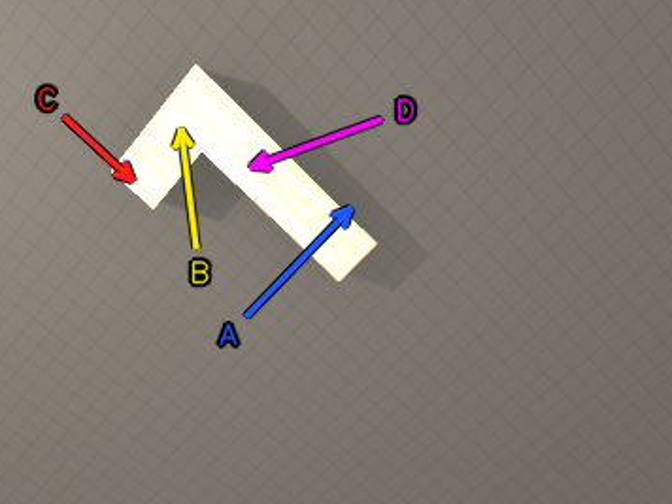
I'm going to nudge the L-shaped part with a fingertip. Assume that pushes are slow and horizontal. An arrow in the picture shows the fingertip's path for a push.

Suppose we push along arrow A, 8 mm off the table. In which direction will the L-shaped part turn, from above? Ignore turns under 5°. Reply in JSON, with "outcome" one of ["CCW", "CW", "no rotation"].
{"outcome": "CCW"}
